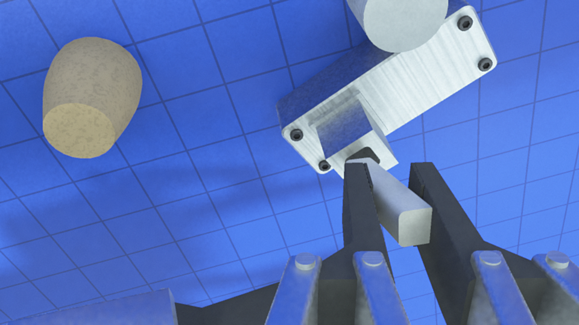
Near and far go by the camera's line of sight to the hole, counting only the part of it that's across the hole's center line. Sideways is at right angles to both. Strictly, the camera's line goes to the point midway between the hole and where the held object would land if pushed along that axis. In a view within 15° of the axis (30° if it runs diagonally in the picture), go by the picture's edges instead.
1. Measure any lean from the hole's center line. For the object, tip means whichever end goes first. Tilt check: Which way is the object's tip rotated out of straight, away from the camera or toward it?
The tip is rotated 18° away from the camera.

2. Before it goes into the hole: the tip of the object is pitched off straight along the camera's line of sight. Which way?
Away from the lens

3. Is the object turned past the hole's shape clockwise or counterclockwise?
clockwise

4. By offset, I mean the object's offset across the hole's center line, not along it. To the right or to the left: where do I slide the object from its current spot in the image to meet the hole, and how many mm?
To the right, 2.9 mm

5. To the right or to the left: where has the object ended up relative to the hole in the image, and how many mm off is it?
To the left, 2.9 mm

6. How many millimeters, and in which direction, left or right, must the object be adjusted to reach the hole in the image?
2.9 mm, right

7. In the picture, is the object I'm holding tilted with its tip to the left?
Yes

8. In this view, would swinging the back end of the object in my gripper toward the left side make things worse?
No
